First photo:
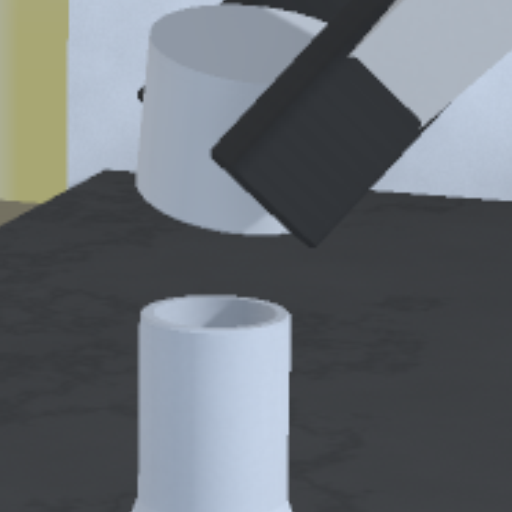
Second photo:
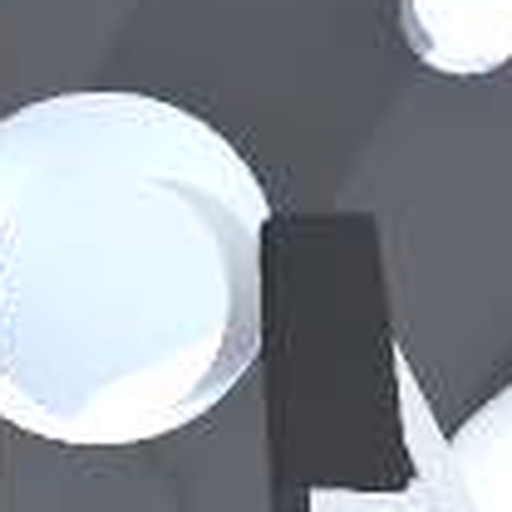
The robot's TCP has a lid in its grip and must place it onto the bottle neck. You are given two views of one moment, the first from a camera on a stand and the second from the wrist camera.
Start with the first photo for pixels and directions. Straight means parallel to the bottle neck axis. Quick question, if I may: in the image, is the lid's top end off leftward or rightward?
It is off 5° rightward.

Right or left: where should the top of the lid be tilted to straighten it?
left

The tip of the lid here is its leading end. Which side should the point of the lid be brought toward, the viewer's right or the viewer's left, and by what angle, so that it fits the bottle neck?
The viewer's right, 5°

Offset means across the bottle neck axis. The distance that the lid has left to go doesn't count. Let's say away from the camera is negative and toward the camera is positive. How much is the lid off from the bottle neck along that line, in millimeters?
-8.7 mm

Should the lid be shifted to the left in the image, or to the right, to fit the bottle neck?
It should be shifted to the left.

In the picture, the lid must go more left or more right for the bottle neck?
More left

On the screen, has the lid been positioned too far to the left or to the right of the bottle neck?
It has been positioned too far to the right.

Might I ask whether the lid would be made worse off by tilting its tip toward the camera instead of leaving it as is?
No

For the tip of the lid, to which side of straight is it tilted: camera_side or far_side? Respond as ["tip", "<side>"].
["tip", "far_side"]
